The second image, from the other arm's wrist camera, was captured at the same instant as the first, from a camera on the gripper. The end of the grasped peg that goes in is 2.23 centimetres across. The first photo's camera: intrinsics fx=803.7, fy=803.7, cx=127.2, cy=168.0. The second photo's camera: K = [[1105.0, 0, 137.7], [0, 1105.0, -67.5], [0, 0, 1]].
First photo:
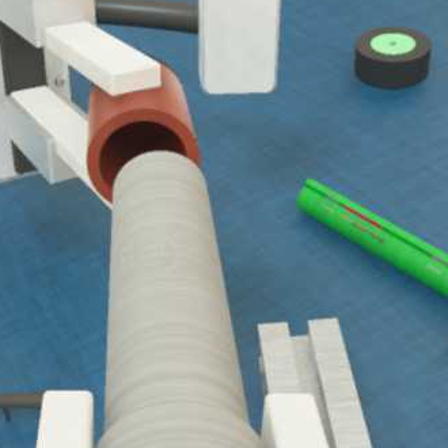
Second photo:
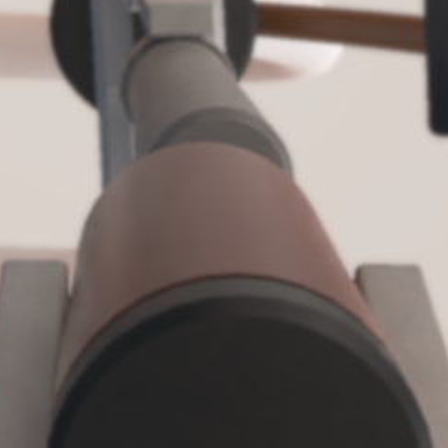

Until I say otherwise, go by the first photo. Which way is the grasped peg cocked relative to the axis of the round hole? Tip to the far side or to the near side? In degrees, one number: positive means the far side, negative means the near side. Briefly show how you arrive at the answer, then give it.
If it were straight, the grasped peg would be seen about 27° from end-on
It's seen about 29° from end-on
Its back end leans 29 - 27 = 2° to the far side, so its tip points to the near side
Answer: -2
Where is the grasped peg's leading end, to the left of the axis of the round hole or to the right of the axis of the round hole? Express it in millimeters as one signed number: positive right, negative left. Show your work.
Tip at [159, 190], round hole at [143, 161]
Gap along the axis ≈ 25.5 mm
Pushed straight in, it lands at [153, 147]
Its miss has a component of 12.1 px right
Scale that way ≈ 3.72 px/mm
Offset = 12.1 / 3.72 = 3.3 mm
Answer: 3.3
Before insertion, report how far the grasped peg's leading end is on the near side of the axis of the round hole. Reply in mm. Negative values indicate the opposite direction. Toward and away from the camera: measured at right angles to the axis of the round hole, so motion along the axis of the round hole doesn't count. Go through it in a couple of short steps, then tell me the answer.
The first photo: tip at [159, 190], round hole at [143, 161]
The second photo: tip at [220, 184], round hole at [202, 266]
Let g be the gap along the axis, d the offset away from the first photo's camera, and s the offset to the right in the first photo
s ≈ 3.3 mm
In the first photo it looks 7.2 mm out along the axis: 0.42 g + 0.91 d - 0.02 s = 7.2
In the second photo it looks 4.5 mm across the axis (right is positive): -0.97 d + 0.25 s = 4.5
Solving: g = 25.5 mm, d = -3.8 mm
Answer: 3.8
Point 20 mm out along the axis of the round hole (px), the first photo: [146, 195]
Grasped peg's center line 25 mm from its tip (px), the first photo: [163, 246]
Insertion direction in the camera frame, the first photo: [-0.03, -0.42, 0.91]
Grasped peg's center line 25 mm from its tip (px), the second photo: [204, 148]
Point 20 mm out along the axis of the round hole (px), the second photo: [193, 216]
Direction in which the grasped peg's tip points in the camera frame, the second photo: [0.03, 0.02, -1.00]
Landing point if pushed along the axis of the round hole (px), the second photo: [235, 243]
